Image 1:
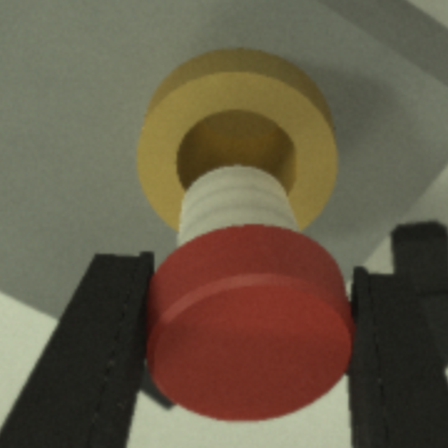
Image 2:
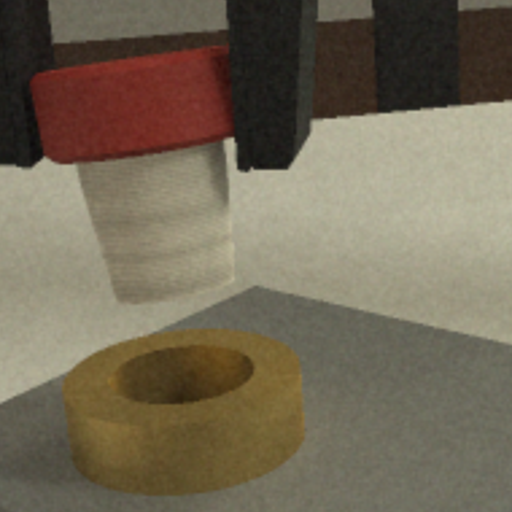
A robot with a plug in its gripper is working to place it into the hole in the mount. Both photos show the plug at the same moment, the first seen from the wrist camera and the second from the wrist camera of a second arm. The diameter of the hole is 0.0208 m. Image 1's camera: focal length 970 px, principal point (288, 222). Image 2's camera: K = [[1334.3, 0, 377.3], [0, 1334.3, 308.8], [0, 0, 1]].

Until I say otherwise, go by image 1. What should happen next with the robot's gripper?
Tilt the plug's tail end 7° left and 7° toward the camera, pivoting on its tip. Shift the plug 0.0011 m toward the camera. Then slide it straight in.
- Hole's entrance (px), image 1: (237, 165)
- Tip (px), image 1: (235, 209)
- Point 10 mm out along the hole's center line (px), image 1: (235, 194)
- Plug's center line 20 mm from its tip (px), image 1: (245, 295)
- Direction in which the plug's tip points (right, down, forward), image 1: [-0.12, -0.63, 0.77]
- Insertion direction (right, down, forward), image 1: [-0.02, -0.52, 0.85]
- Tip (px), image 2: (175, 288)
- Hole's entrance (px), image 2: (182, 373)
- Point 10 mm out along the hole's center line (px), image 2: (175, 309)
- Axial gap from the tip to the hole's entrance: 0.0127 m
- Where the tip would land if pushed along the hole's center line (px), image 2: (183, 370)
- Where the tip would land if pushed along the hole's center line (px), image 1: (237, 171)
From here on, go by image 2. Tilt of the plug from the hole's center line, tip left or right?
Right
